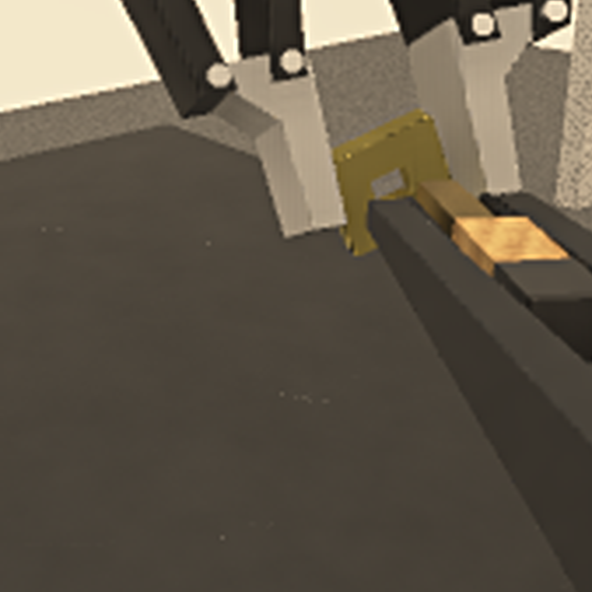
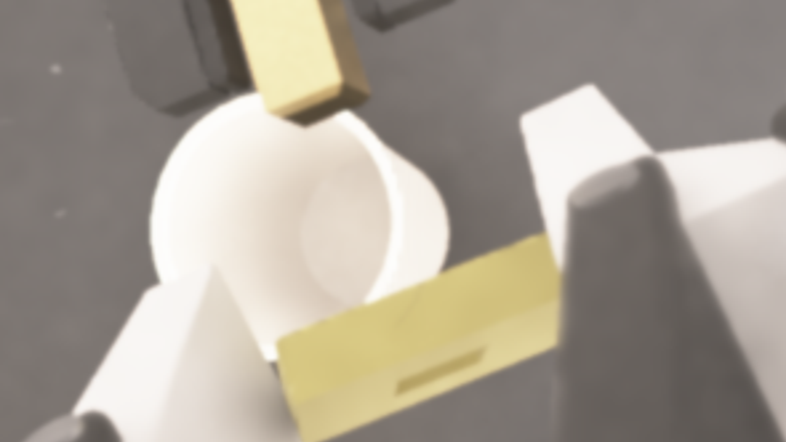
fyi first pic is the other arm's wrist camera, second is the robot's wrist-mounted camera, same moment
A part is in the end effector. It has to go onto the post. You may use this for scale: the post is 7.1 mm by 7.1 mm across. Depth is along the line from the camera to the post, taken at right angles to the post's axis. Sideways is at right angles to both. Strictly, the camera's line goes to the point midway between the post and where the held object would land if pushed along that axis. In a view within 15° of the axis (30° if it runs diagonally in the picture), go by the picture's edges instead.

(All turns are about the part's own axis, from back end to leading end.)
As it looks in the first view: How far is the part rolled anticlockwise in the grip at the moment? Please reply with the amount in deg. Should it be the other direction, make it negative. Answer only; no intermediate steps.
+17
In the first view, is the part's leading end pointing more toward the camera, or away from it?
Toward
